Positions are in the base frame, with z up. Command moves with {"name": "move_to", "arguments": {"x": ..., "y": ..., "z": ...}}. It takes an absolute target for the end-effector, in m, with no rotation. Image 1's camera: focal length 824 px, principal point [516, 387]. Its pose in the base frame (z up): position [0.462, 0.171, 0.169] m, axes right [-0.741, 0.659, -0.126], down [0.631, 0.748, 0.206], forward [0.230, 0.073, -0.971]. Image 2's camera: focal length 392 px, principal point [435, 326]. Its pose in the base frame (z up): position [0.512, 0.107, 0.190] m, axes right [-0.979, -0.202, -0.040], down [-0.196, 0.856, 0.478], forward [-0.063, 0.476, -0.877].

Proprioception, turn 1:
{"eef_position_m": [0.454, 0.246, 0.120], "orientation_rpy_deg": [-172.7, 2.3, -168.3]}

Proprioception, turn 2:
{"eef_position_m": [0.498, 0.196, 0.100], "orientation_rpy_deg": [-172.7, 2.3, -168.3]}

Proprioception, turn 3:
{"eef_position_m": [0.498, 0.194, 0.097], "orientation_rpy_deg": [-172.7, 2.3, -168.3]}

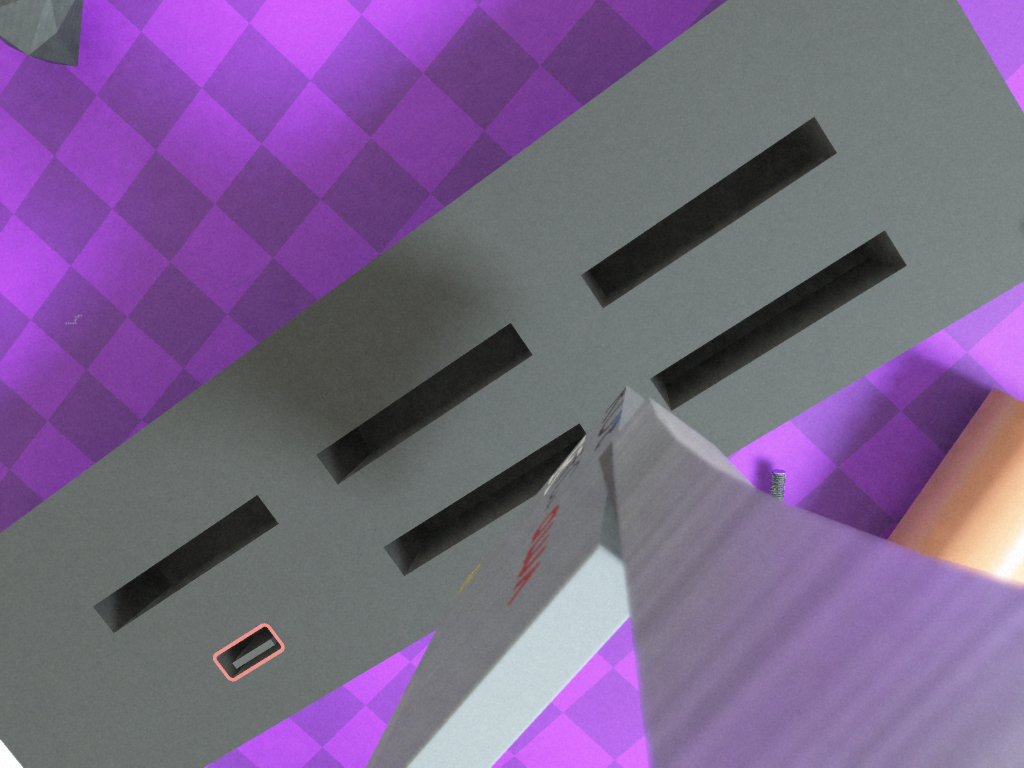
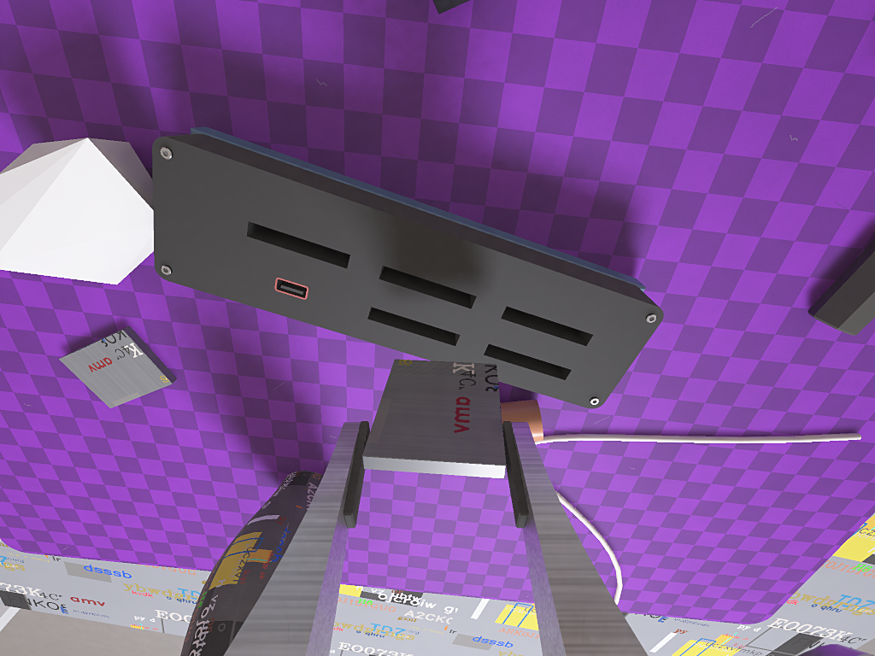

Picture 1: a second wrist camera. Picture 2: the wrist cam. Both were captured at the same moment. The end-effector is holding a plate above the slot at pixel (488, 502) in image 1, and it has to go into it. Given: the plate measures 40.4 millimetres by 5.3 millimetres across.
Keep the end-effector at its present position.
{"name": "move_to", "arguments": {"x": 0.498, "y": 0.194, "z": 0.097}}
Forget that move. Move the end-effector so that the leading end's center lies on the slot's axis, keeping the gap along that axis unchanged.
{"name": "move_to", "arguments": {"x": 0.513, "y": 0.192, "z": 0.097}}
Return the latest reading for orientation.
[-172.7, 2.3, -168.3]
